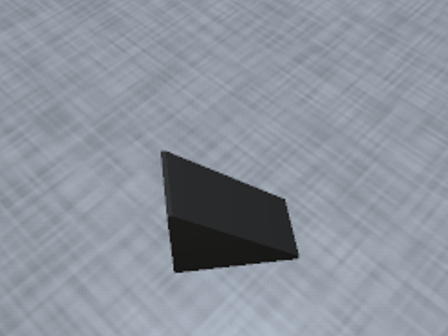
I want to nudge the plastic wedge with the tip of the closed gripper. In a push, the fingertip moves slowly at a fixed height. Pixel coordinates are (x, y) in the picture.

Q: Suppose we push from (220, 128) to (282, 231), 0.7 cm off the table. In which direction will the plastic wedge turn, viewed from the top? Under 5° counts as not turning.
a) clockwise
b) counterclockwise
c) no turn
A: a
